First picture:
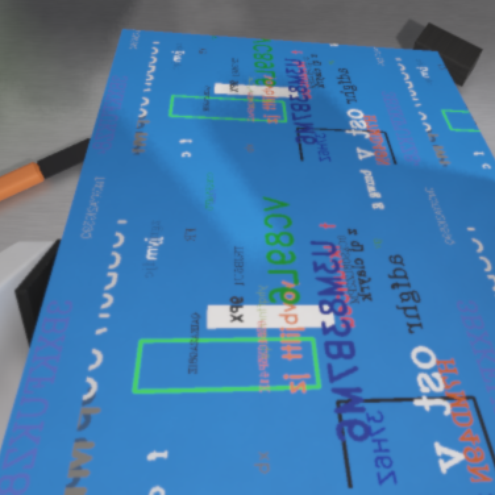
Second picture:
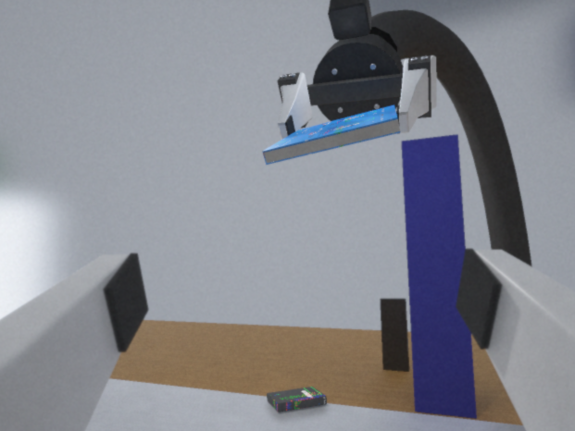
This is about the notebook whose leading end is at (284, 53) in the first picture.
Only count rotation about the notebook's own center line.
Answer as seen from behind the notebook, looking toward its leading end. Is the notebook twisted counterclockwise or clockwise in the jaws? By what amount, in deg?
9 degrees clockwise
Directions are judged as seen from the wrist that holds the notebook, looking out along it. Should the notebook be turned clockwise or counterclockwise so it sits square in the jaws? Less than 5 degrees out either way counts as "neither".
Counterclockwise
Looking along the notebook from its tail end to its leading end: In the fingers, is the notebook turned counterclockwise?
No
